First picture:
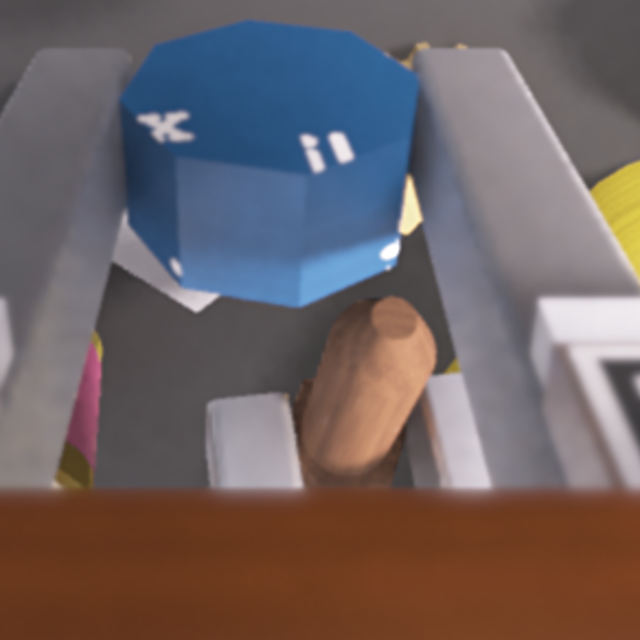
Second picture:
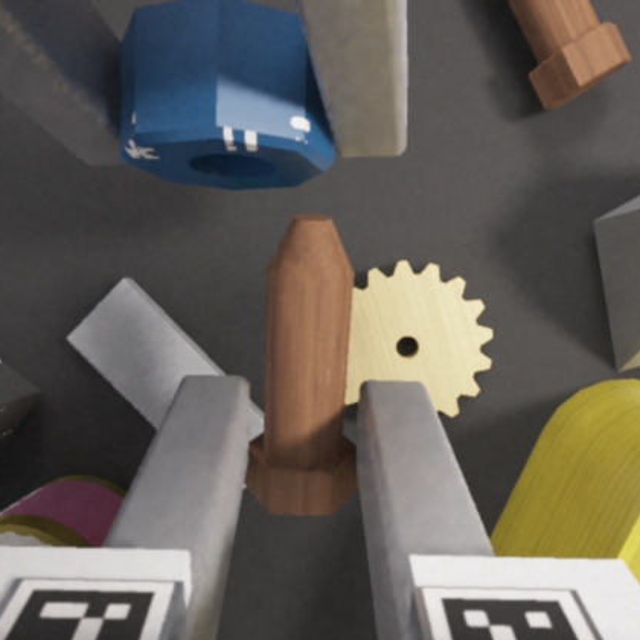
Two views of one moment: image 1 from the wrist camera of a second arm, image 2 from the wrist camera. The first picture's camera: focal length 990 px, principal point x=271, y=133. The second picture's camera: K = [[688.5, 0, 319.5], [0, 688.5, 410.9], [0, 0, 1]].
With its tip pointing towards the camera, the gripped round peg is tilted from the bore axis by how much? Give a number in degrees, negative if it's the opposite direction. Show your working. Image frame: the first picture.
Tip at x=394, y=318
50 mm back along its center line: x=342, y=438
If it were straight, that would be at x=368, y=535
The difference has a component of 81.9 px farther from the camera
At about 4.72 px/mm, that's 81.9 / 4.72 = 17.4 mm
Its back end leans asin(17.4 / 50) = 20° that way, so its tip points closer to the camera
So: +20
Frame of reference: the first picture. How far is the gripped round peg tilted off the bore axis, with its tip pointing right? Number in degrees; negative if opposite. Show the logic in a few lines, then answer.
Tip at x=394, y=318
50 mm back along its center line: x=342, y=438
If it were straight, that would be at x=368, y=535
The difference has a component of 30.5 px left
At about 5.69 px/mm, that's 30.5 / 5.69 = 5.4 mm
Its back end leans asin(5.4 / 50) = 6° that way, so its tip points right
So: +6
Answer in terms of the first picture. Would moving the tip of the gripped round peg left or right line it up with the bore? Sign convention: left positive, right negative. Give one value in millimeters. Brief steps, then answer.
Tip at x=394, y=318, bore at x=279, y=223
Gap along the axis ≈ 10.9 mm
Pushed straight in, it lands at x=402, y=259
Its miss has a component of 125.1 px right
Scale that way ≈ 7.17 px/mm
Offset = 125.1 / 7.17 = 17.4 mm
So: +17.4
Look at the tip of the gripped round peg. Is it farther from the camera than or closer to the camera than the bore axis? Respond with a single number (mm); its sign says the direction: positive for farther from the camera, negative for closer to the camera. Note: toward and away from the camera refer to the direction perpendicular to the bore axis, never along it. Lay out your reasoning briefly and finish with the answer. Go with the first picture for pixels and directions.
The first picture: tip at x=394, y=318, bore at x=279, y=223
The second picture: tip at x=312, y=217, bore at x=232, y=166
Let g be the gap along the axis, d the offset away from the first picture's camera, and s the offset to the right in the first picture
s ≈ 17.5 mm
In the first picture it looks 13.0 mm out along the axis: 0.79 g - 0.61 d + 0.05 s = 13.0
In the second picture it looks 7.7 mm out along the axis: 0.97 g + 0.23 d - 0.09 s = 7.7
Solving: g = 10.9 mm, d = -5.7 mm
So: -5.7
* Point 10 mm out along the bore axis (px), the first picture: x=277, y=276
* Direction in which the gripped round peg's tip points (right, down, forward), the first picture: [0.09, -0.59, -0.80]
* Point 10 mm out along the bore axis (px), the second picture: x=231, y=220
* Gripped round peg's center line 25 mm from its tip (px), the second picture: x=306, y=349
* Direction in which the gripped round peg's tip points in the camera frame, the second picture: [0.05, -0.90, -0.44]
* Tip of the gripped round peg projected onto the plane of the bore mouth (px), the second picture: x=314, y=154
